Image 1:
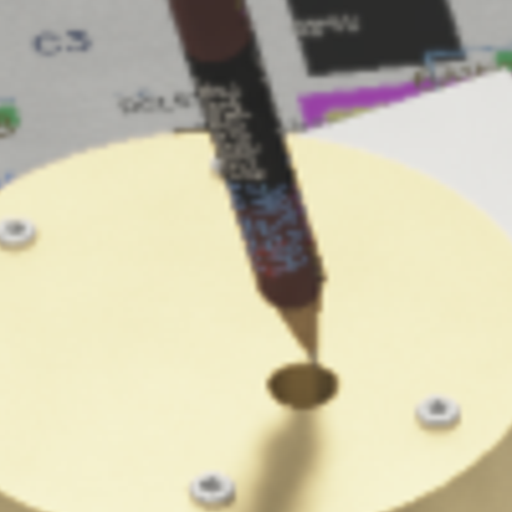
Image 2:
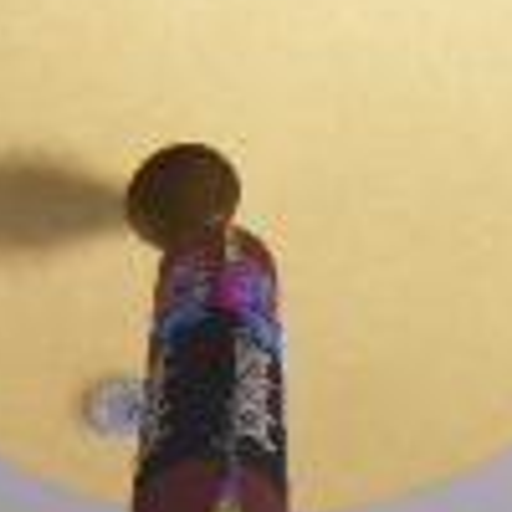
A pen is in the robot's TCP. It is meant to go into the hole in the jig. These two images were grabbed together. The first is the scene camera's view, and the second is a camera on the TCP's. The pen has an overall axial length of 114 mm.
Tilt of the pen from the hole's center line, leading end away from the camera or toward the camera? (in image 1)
away
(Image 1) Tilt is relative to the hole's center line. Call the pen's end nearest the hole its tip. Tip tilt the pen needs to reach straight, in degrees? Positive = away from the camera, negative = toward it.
-16°
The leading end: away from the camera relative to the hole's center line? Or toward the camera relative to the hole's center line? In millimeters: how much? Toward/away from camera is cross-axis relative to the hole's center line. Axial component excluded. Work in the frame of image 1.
away, 2.2 mm
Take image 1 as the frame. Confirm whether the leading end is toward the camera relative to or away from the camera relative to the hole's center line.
away
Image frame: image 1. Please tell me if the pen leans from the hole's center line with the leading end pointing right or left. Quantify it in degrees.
right, 10 degrees
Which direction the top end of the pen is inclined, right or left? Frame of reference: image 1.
It is inclined to the left.
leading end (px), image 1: [316, 364]
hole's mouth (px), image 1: [303, 385]
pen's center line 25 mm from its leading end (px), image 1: [277, 235]
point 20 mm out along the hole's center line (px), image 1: [302, 244]
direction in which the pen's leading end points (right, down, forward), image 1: [0.16, 0.62, 0.77]
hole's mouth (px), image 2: [182, 198]
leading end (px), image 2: [219, 218]
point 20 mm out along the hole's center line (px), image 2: [267, 312]
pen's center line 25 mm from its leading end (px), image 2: [215, 318]
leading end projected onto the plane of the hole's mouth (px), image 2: [214, 212]
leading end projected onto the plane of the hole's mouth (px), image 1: [316, 372]
